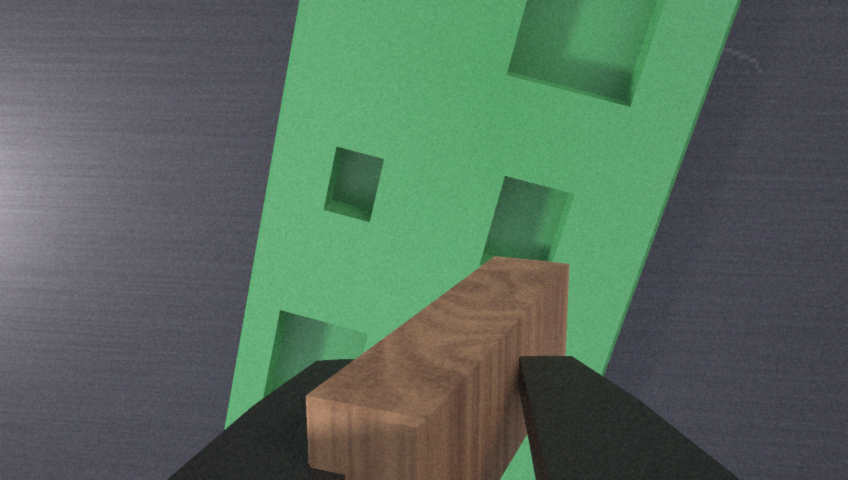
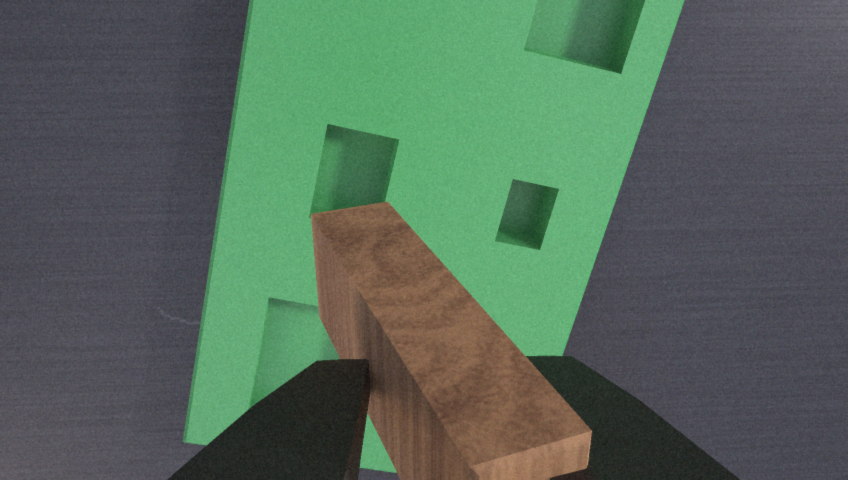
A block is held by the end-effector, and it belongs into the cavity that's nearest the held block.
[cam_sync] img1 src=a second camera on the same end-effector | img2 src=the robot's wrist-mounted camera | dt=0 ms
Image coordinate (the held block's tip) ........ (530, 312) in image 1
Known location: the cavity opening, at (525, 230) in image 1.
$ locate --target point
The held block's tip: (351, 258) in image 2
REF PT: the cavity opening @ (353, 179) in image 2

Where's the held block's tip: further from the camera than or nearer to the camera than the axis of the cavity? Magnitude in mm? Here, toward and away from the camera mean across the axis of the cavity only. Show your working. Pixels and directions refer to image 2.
Image 2: tip at (351, 258), cavity at (353, 179)
Image 1: tip at (530, 312), cavity at (525, 230)
Let g be the gap along the axis, d the offset away from image 2's camera, and s the offset to the right in image 2
s ≈ 0.2 mm
In image 2 it looks 11.9 mm out along the axis: 0.28 g + 0.96 d = 11.9
In image 1 it looks 12.8 mm out along the axis: 0.3 g - 0.94 d - 0.17 s = 12.8
Solving: g = 42.6 mm, d = 0.0 mm
So: 0.0 mm
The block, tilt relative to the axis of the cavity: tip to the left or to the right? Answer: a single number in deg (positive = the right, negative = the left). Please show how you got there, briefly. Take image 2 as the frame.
Tip at (351, 258)
30 mm back along its center line: (424, 368)
If it were straight, that would be at (348, 359)
The difference has a component of 77.0 px to the right
At about 8.67 px/mm, that's 77.0 / 8.67 = 8.9 mm
Its rear end leans asin(8.9 / 30) = 17° that way, so its tip points to the left
So: -17
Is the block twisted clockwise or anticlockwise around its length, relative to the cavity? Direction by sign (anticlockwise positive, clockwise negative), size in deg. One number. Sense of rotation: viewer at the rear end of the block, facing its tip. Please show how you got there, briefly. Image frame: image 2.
Across its tip, its midline runs from (318, 264) to (384, 252)
Matched to the cavity, that would run from (318, 256) to (383, 260)
So it's rolled about 15° anticlockwise
So: +15
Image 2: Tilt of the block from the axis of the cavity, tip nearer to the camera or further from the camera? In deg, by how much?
nearer, 4°
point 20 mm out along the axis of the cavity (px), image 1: (528, 262)
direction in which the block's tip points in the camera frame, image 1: [0.39, -0.21, 0.90]
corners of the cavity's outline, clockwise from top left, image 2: (327, 123), (399, 139), (378, 231), (308, 218)
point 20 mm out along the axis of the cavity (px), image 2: (352, 210)
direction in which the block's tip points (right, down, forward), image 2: [-0.37, -0.41, 0.84]
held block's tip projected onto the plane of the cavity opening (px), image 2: (354, 178)
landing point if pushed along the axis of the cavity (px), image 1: (525, 230)
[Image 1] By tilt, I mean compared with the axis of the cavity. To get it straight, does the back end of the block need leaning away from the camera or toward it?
Away from the camera
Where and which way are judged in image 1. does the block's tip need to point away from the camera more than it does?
no
